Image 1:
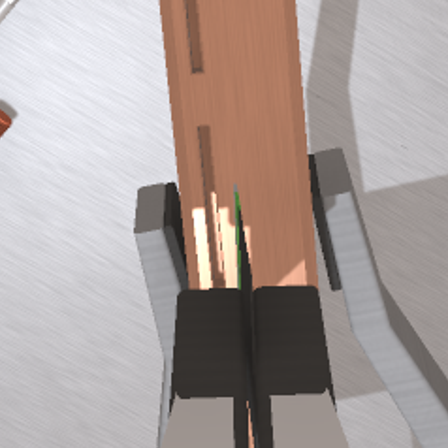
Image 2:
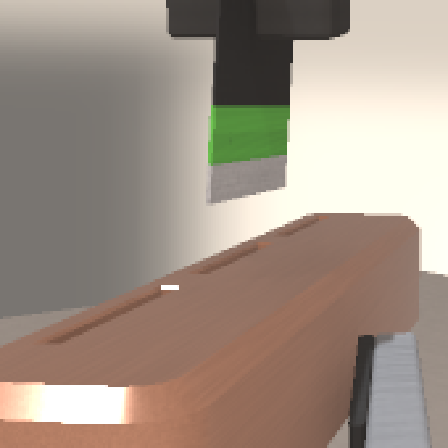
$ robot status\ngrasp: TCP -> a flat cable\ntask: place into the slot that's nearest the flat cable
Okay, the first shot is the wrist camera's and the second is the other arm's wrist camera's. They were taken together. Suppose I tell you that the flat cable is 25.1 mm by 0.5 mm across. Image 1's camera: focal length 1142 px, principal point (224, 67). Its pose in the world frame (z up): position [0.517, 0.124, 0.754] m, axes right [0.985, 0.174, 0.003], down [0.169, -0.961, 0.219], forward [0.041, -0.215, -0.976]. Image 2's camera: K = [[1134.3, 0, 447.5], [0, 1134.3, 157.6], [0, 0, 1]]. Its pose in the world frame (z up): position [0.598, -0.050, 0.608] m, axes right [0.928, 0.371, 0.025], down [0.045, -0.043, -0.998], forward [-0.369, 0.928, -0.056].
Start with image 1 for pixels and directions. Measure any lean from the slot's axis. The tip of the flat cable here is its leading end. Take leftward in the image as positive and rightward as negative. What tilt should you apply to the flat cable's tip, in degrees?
-3°

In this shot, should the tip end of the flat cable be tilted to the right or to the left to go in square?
It should be tilted to the right.

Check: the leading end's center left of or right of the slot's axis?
right

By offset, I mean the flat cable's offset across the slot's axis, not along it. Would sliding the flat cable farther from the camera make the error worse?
Yes

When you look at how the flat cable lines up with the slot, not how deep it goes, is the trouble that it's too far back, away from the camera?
Yes

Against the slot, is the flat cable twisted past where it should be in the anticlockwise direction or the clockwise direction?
clockwise
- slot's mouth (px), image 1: (211, 209)
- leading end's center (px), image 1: (238, 264)
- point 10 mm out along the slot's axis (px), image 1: (209, 232)
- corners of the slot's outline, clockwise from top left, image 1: (197, 127), (208, 126), (224, 287), (214, 288)
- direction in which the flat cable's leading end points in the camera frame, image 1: [-0.04, -0.21, 0.98]
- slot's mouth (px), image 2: (234, 257)
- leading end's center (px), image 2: (249, 195)
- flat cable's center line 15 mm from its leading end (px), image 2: (256, 61)
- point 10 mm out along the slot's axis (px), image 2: (234, 172)
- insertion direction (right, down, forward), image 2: [-0.01, 1.00, 0.05]
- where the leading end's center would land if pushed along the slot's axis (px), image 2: (248, 265)
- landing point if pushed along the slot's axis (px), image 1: (238, 244)

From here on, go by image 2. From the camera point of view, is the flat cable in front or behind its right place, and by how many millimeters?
In front, 6.9 mm

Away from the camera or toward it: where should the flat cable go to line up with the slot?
Away from it
